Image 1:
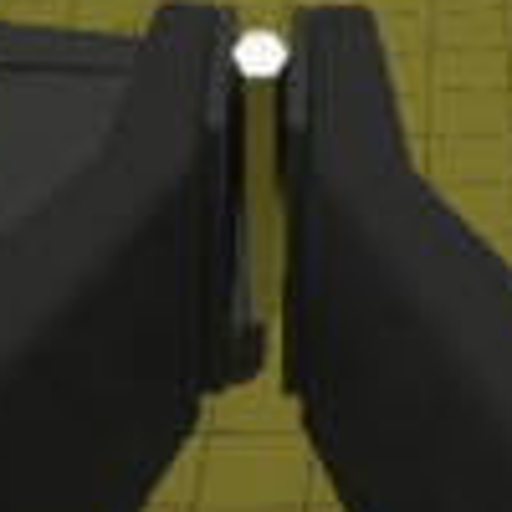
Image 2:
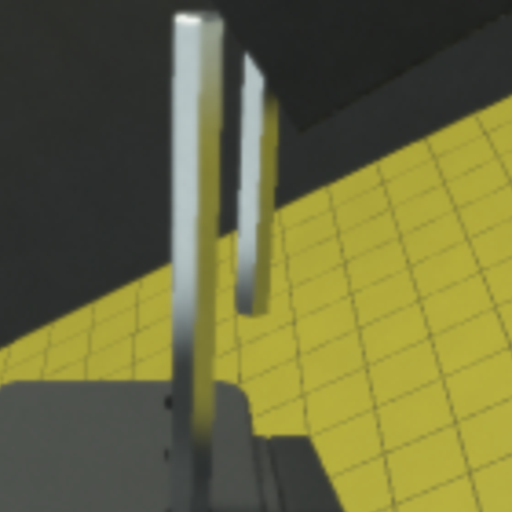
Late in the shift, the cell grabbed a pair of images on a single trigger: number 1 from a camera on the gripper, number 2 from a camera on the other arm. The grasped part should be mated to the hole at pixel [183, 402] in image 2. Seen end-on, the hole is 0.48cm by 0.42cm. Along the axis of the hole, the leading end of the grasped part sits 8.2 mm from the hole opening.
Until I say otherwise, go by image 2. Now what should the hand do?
Twist the grasped part 2.4° counterclockwise, as seen from its back end. Move the grasped part 7.1 mm left and 6.3 mm towards the camera. Then slide it straight in.
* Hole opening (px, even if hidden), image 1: (204, 265)
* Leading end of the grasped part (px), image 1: (262, 306)
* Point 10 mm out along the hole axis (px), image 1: (200, 226)
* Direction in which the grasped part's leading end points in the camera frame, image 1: [0.01, 0.58, 0.81]
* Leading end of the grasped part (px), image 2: (251, 311)
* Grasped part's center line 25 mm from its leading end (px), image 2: (261, 87)
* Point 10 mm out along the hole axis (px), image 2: (184, 318)
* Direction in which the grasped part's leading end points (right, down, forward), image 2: [-0.01, 0.90, 0.44]
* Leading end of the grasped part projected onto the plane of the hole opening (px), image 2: (248, 378)
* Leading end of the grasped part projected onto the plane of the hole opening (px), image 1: (263, 335)
